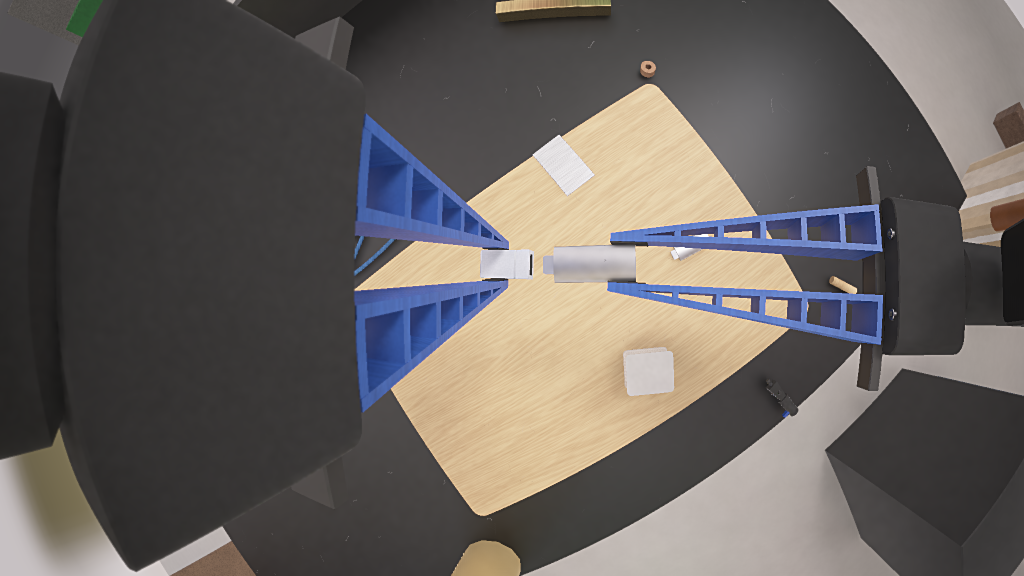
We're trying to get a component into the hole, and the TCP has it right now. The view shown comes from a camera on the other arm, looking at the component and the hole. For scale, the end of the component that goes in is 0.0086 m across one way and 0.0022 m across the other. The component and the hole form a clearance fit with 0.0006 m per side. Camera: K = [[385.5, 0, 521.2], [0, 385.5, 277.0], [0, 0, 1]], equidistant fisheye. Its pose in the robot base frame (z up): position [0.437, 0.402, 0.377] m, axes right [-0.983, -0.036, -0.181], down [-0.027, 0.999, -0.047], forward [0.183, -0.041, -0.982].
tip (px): (543, 265)
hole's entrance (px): (531, 264)
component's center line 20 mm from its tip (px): (586, 264)
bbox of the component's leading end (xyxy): [543, 256, 544, 273]
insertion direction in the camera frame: [-0.94, -0.02, 0.35]
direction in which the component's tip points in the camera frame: [-0.95, 0.02, 0.32]

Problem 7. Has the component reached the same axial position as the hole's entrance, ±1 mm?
no
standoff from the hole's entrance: 5.6 mm
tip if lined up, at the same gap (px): (542, 264)
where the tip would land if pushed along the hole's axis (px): (532, 265)

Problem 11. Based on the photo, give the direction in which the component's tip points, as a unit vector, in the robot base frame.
[0.99, 0.04, -0.15]

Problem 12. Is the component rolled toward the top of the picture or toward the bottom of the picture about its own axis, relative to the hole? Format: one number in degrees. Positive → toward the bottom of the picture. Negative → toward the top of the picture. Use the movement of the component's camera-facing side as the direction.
1.6

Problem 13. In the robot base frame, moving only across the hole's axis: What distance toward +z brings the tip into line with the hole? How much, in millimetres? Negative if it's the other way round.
1.6

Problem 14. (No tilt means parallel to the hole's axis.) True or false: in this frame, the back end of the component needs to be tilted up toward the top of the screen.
False

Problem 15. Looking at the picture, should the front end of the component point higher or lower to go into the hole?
higher

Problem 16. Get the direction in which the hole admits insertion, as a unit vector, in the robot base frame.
[0.99, 0.00, -0.17]

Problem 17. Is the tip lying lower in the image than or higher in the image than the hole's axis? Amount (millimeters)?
0.1 mm lower

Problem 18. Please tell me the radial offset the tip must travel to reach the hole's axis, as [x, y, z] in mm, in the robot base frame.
[0.3, 0.0, 1.6]

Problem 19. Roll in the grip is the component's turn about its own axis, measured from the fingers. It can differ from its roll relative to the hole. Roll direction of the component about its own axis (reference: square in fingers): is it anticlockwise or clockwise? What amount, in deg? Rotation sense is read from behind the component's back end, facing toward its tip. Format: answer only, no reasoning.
4.6 deg anticlockwise
